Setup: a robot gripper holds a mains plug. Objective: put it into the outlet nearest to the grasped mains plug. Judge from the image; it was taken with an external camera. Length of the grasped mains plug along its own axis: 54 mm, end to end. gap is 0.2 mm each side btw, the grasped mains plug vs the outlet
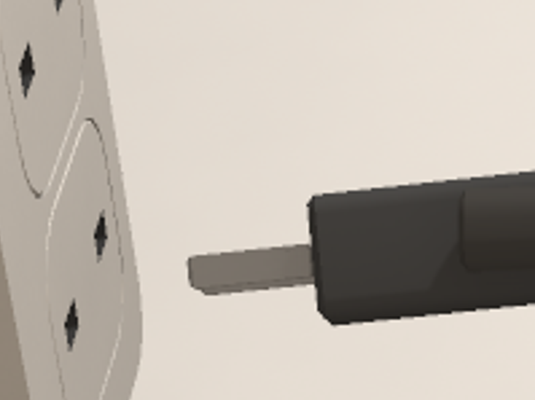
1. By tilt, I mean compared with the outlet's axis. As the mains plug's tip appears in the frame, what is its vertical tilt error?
Tip tilted down

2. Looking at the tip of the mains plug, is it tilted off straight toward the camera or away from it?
Toward
